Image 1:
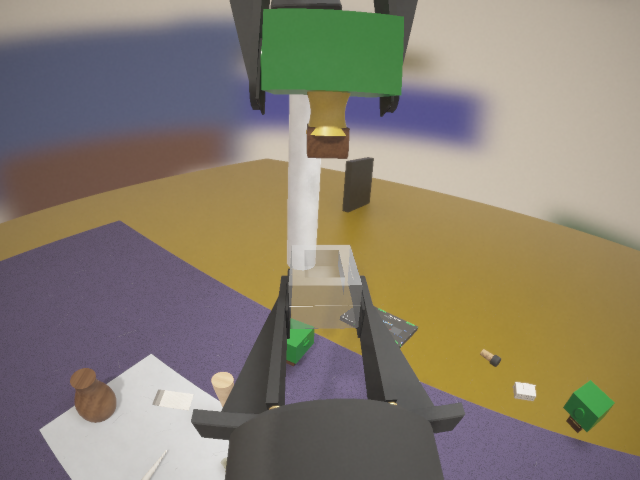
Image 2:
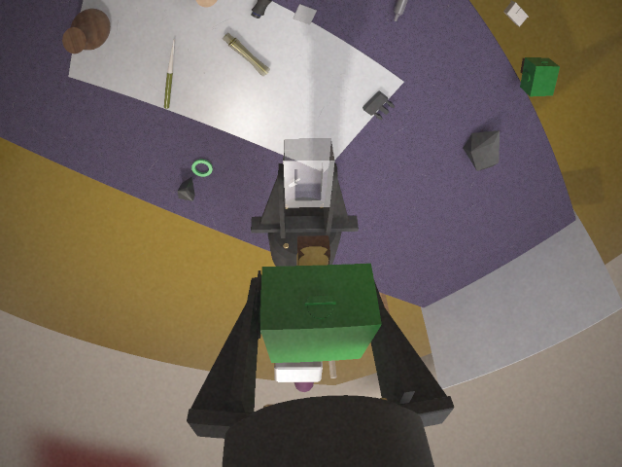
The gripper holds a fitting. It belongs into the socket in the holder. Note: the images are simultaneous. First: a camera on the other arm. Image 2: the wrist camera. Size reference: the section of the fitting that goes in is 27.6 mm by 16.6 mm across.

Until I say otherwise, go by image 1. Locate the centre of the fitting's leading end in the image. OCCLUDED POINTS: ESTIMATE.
(325, 153)
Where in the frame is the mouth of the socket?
(323, 262)
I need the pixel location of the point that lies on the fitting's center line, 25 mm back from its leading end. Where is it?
(327, 96)
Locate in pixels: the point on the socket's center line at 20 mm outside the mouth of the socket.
(324, 224)
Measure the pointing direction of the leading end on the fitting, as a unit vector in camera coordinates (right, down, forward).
[-0.03, 0.92, 0.40]
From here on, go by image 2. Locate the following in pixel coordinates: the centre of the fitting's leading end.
(312, 249)
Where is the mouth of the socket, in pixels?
(308, 185)
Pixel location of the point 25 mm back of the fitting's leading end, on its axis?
(314, 289)
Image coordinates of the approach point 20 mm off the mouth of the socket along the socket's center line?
(309, 207)
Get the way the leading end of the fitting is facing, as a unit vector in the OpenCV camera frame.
[-0.05, -0.79, 0.61]
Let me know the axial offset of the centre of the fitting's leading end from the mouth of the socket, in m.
0.053
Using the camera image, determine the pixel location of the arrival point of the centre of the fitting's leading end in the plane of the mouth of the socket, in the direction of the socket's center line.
(308, 184)
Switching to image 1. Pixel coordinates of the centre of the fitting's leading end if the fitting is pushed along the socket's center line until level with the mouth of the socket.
(322, 262)
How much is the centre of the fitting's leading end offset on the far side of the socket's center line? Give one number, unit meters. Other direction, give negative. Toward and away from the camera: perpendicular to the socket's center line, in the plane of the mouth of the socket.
0.001
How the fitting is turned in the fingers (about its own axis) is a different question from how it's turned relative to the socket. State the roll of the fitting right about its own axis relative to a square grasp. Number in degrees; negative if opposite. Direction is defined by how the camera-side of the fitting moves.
0
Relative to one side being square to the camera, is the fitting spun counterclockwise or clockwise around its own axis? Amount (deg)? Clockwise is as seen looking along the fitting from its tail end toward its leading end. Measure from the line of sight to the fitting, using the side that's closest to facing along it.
4 degrees counterclockwise
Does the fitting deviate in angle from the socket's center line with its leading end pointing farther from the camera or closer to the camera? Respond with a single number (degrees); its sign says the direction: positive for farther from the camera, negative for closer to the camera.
0
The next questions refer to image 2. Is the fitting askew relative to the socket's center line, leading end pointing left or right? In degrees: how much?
1 degree left
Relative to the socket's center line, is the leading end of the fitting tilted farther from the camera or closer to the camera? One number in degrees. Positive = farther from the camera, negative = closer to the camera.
0
